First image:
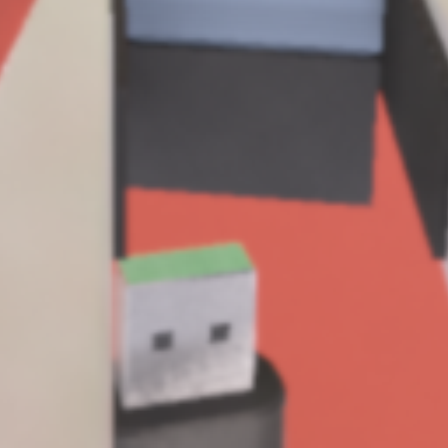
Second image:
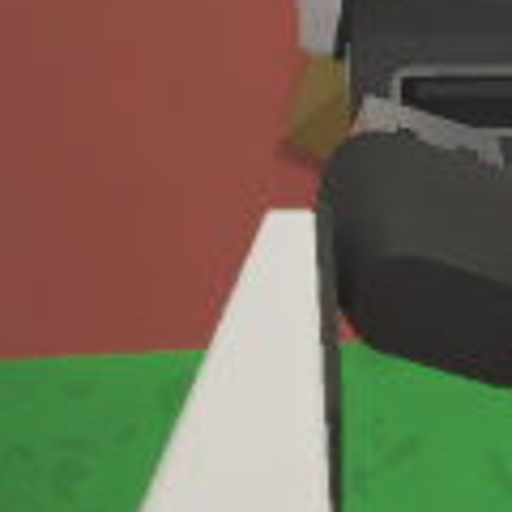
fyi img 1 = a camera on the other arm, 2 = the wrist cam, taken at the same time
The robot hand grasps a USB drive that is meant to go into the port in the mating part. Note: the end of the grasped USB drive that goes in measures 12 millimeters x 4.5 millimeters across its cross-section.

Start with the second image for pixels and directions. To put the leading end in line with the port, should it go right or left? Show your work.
Leading end at [422, 136], port at [469, 101]
Gap along the axis ≈ 10.0 mm
Pushed straight in, it lands at [413, 88]
Its miss has a component of 52.1 px left
Scale that way ≈ 10.92 px/mm
Offset = 52.1 / 10.92 = 4.8 mm
=> Right
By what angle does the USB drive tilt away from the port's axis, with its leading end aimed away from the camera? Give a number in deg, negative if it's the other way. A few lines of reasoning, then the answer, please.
Leading end at [422, 136]
20 mm back along its center line: [445, 253]
If it were straight, that would be at [445, 253]
The difference has a component of 0.0 px farther from the camera
At about 11.91 px/mm, that's 0.0 / 11.91 = 0.0 mm
Its tail end leans asin(0.0 / 20) = 0° that way
=> 0
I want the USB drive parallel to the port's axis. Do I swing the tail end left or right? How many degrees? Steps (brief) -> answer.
Leading end at [422, 136]
20 mm back along its center line: [445, 253]
If it were straight, that would be at [445, 253]
The difference has a component of 0.0 px left
At about 13.42 px/mm, that's 0.0 / 13.42 = 0.0 mm
Its tail end leans asin(0.0 / 20) = 0° that way
=> 0°
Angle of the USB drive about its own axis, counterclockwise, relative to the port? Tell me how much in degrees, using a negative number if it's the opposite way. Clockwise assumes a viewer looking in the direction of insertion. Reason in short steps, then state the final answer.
Across its leading end, its midline runs from [357, 115] to [487, 157]
Matched to the port, that would run from [352, 137] to [492, 135]
So it's rolled about 20° clockwise
=> -20
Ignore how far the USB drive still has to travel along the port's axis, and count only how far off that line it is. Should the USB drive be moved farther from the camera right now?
Yes
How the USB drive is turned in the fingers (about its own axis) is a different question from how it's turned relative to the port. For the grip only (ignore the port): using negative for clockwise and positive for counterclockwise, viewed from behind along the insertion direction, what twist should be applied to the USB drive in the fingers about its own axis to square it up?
20°
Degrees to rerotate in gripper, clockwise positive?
-20°
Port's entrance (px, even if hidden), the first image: [247, 156]
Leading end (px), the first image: [185, 263]
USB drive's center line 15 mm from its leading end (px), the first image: [181, 413]
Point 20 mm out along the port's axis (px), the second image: [497, 204]
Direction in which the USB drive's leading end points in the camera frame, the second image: [-0.03, -0.30, 0.95]
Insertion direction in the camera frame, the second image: [-0.03, -0.30, 0.95]
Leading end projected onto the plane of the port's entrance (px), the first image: [187, 159]
